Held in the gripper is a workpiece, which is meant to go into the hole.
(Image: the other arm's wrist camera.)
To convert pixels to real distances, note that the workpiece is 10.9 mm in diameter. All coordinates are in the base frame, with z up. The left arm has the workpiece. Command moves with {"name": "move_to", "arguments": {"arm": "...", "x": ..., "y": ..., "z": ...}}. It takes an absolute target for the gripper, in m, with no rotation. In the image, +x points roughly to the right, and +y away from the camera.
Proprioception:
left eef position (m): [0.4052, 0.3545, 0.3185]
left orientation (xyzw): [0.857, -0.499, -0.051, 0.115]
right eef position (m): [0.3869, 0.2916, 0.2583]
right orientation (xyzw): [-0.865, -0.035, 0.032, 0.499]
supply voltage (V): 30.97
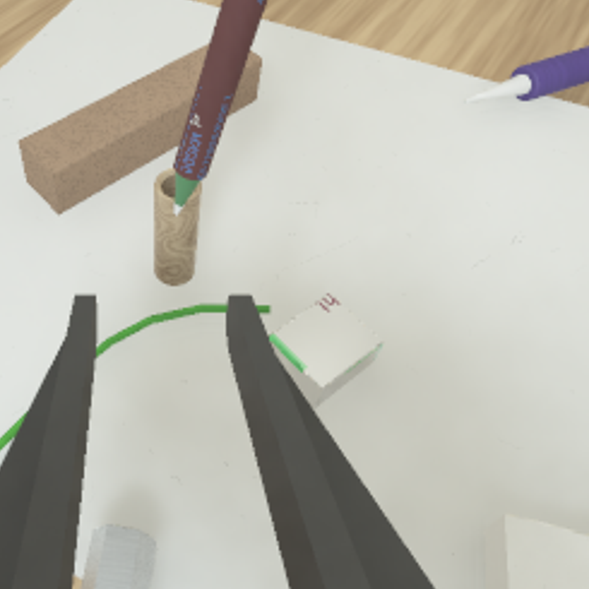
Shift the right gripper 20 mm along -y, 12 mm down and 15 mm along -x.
{"name": "move_to", "arguments": {"arm": "right", "x": 0.3719, "y": 0.2716, "z": 0.2463}}
